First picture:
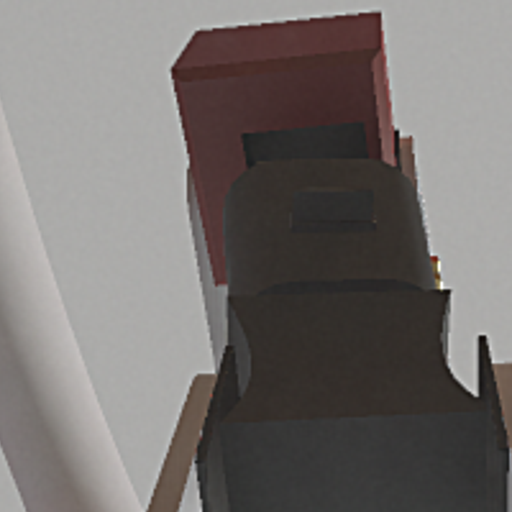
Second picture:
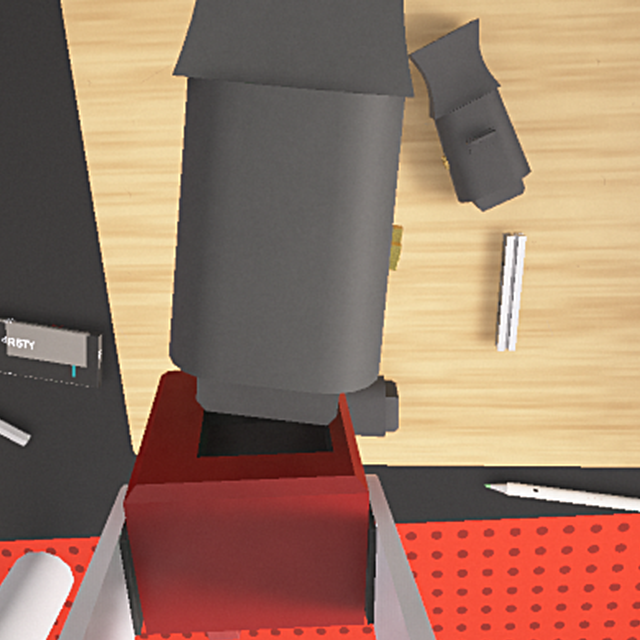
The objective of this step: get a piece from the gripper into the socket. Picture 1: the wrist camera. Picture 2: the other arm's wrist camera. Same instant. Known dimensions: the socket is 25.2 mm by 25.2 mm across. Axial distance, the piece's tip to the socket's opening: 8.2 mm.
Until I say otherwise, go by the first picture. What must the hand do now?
Swing the piece's back end 6.1 degrees left, pivoting on its tip. Roll it 7.8 degrees counterclockwise, as seen from its back end. Shift the piece 2.6 mm left and 2.2 mm towards the camera. Then push it straight in.
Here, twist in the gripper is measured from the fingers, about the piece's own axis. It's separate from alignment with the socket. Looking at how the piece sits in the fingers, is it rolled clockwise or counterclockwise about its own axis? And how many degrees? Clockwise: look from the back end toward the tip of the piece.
clockwise, 3.7 degrees
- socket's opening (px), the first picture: x=311, y=184
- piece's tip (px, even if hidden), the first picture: x=319, y=212
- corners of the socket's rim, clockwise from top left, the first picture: x=240, y=133, x=364, y=121, x=377, y=233, x=260, y=245
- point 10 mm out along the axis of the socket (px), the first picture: x=308, y=203
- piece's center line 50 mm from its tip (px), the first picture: x=338, y=339
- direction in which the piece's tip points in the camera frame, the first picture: [-0.13, -0.43, 0.89]
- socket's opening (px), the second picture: x=264, y=419
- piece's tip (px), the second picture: x=273, y=389
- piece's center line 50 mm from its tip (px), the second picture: x=296, y=106
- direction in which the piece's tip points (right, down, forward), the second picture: [-0.08, 0.88, 0.47]
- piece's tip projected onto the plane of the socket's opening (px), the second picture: x=274, y=426
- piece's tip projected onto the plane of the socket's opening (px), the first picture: x=321, y=196
